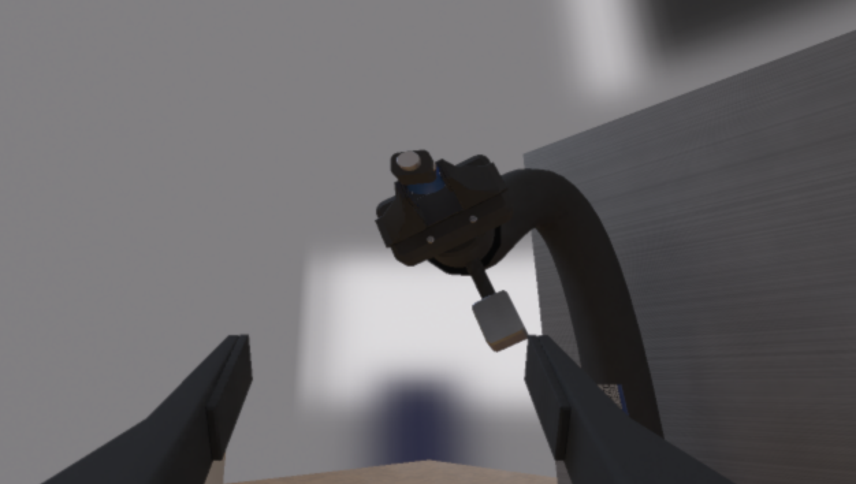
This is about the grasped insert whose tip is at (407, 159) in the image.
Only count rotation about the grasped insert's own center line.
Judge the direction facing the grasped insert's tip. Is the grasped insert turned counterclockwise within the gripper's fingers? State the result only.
No
